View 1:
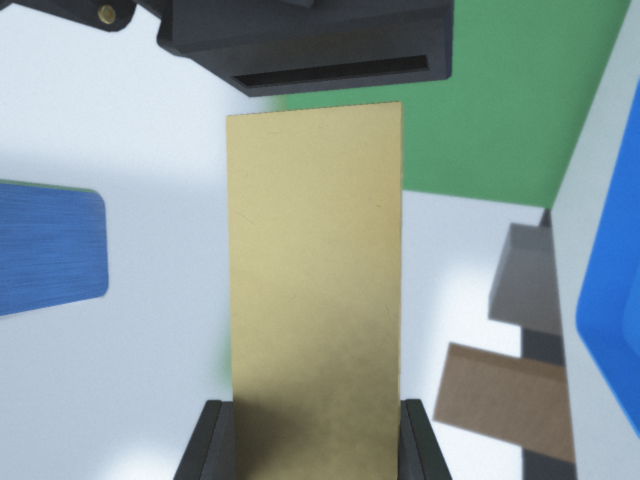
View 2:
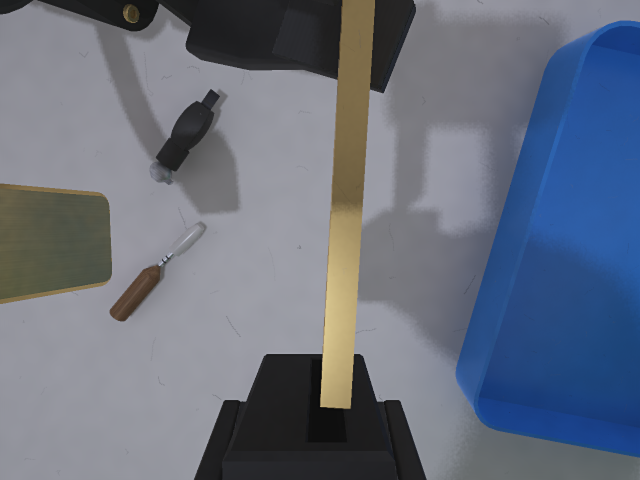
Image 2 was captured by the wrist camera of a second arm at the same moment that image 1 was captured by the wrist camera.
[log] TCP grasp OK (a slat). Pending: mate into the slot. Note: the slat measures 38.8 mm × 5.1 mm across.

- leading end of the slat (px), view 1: (310,111)
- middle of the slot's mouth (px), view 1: (326,73)
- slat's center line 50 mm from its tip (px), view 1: (312,337)
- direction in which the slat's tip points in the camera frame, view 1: [-0.01, -1.00, -0.08]
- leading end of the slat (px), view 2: (333,366)
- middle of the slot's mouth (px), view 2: (325,390)
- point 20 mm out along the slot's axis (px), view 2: (325,303)
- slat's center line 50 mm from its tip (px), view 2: (347,132)
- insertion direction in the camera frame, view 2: [0.00, 1.00, 0.06]
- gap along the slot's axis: 7.0 mm
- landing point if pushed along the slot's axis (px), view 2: (333,397)
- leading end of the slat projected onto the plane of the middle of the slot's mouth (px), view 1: (311,78)
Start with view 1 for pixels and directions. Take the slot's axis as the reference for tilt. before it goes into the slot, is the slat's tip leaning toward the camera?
yes
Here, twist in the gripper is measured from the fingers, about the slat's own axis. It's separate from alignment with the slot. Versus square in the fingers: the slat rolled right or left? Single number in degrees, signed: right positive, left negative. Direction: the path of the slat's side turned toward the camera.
-17
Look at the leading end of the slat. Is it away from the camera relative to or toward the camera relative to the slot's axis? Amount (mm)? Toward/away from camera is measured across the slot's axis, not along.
away, 2.8 mm
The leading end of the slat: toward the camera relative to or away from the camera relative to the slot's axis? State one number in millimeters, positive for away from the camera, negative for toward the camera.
2.8
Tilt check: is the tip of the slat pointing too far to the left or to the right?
left
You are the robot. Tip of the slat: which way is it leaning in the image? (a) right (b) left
b
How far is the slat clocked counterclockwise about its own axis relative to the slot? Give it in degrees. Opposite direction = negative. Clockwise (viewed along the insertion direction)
-1
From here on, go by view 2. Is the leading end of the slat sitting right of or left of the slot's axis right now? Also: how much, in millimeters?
right, 1.7 mm
